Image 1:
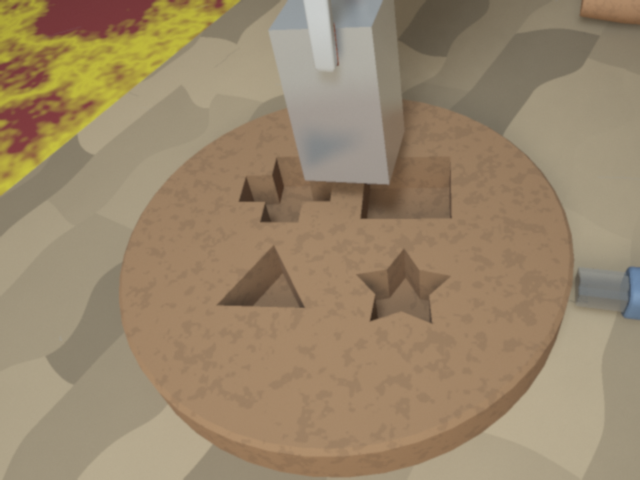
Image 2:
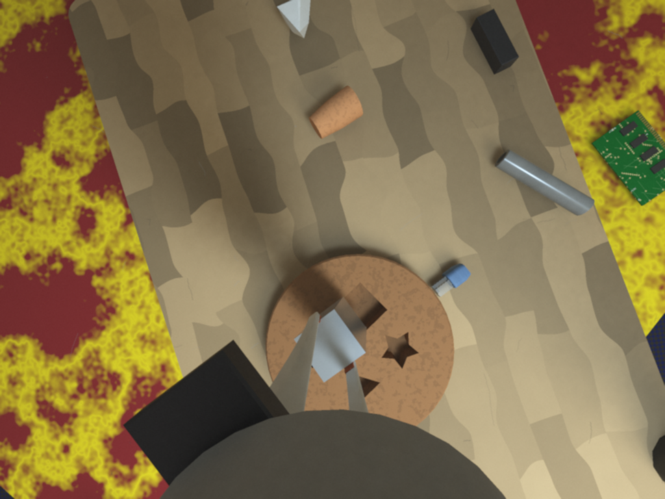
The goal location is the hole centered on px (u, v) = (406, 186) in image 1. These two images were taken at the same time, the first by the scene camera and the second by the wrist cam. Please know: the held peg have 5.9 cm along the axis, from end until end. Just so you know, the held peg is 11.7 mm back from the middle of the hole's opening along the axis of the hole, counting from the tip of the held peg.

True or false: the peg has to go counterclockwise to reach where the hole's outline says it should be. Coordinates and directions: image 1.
True.
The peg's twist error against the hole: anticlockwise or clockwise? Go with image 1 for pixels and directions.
The twist error is clockwise.
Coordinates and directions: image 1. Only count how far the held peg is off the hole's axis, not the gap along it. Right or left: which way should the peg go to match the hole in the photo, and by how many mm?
Right, 18.2 mm
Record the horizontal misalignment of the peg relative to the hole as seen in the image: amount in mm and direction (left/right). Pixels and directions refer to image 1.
18.2 mm left
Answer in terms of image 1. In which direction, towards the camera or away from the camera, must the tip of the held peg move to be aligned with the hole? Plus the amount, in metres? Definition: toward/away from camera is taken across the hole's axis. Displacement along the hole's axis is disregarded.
Towards, 0.0077 m
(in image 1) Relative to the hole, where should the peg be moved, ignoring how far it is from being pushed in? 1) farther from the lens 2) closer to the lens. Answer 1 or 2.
2
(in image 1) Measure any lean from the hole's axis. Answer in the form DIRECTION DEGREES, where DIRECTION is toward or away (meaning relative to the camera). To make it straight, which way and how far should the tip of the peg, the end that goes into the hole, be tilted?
away 4
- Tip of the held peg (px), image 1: (355, 154)
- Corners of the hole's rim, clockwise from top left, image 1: (366, 158), (450, 156), (451, 218), (360, 218)
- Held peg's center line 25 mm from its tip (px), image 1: (346, 98)
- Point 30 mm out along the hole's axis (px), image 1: (404, 124)
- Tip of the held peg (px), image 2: (339, 323)
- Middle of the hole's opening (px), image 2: (360, 309)
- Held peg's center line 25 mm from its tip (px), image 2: (335, 331)
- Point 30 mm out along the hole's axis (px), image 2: (361, 317)
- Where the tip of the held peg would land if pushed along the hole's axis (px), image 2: (340, 320)
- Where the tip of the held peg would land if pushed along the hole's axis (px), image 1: (358, 177)
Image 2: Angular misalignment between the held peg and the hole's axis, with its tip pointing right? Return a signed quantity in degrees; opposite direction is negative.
+4
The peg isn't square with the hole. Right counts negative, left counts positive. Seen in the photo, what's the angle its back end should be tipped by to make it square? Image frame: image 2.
-4°
